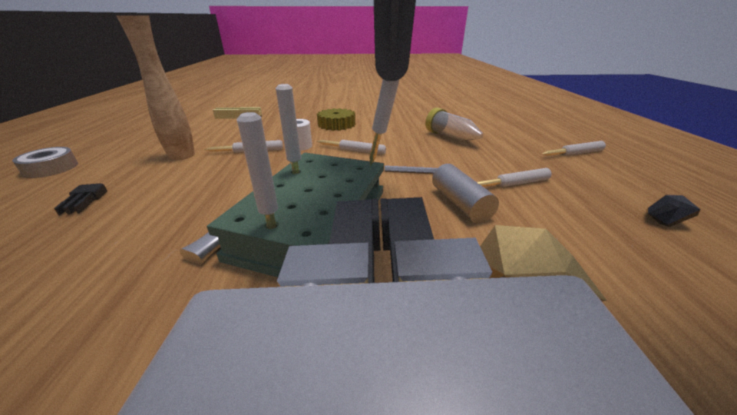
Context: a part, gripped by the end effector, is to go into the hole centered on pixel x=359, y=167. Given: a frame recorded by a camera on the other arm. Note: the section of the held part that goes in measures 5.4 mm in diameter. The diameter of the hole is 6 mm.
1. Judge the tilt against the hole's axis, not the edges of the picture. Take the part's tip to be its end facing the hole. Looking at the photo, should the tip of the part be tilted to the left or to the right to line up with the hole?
To the right.
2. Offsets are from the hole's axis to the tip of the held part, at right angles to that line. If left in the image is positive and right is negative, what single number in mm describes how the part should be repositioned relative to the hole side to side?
+8.9 mm
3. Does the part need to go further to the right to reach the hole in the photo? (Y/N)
N
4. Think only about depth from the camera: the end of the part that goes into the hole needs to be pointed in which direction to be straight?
Toward the camera
